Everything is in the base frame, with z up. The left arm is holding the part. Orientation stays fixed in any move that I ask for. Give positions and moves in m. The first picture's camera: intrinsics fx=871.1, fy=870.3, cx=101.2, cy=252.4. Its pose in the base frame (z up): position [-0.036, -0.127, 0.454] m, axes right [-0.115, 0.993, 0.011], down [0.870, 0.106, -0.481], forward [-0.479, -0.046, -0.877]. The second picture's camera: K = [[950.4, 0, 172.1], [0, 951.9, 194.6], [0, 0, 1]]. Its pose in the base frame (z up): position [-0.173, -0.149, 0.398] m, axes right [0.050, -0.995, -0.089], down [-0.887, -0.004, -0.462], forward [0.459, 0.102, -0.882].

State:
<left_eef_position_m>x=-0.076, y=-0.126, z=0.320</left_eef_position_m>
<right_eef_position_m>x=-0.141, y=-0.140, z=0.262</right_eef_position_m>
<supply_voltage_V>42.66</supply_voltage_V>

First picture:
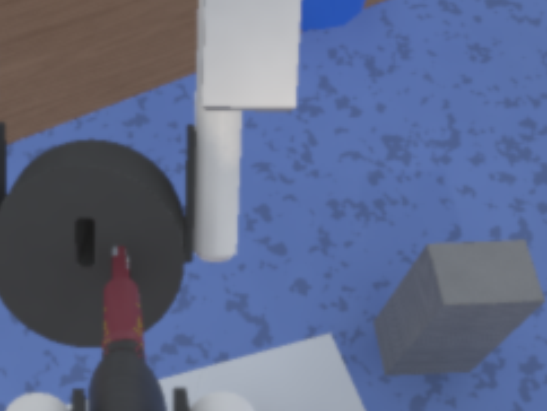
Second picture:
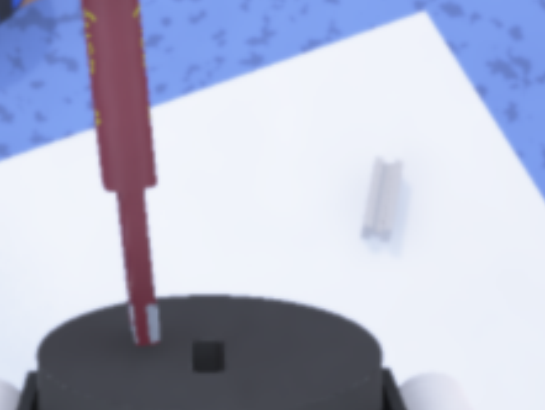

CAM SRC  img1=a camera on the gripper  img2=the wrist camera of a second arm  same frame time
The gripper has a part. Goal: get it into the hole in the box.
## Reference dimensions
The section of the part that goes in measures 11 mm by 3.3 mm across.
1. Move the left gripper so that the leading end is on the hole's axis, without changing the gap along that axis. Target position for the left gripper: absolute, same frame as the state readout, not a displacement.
x=-0.079, y=-0.135, z=0.324

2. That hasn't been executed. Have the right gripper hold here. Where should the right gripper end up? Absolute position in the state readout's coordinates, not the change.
x=-0.141, y=-0.140, z=0.262
